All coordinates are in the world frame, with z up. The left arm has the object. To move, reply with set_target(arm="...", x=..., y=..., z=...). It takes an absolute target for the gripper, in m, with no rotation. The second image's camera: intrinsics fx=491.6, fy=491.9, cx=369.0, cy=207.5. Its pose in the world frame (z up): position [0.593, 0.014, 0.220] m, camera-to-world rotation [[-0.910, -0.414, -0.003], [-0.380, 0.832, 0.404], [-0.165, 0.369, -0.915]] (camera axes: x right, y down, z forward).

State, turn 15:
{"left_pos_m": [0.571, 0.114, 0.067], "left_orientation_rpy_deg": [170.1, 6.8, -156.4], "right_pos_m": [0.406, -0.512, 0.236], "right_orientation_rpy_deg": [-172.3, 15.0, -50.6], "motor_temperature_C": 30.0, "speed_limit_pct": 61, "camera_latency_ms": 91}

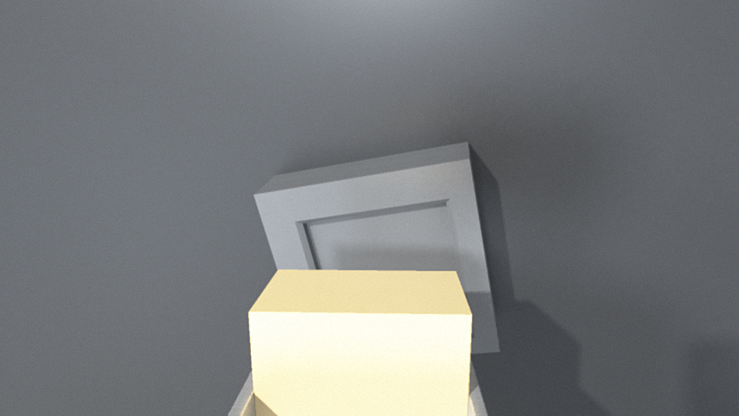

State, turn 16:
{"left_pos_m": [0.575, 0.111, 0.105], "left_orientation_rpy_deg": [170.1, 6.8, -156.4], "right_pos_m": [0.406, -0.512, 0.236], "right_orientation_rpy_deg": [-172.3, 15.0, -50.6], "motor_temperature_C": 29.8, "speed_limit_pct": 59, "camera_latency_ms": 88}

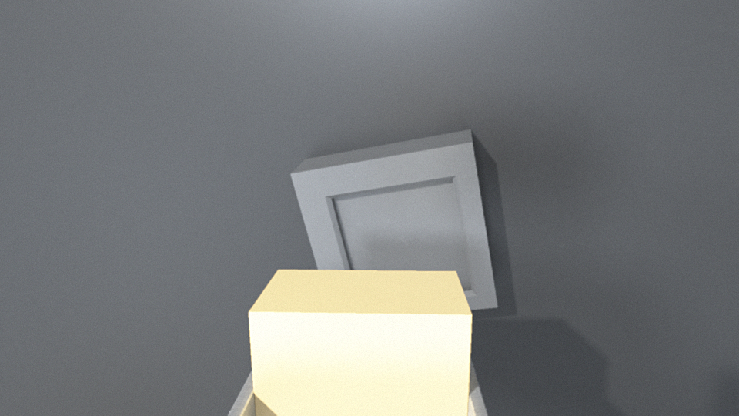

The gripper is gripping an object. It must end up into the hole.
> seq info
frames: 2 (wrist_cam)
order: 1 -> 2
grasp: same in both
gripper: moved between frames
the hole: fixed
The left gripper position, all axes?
[0.575, 0.111, 0.105]

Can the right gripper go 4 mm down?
set_target(arm="right", x=0.406, y=-0.512, z=0.232)
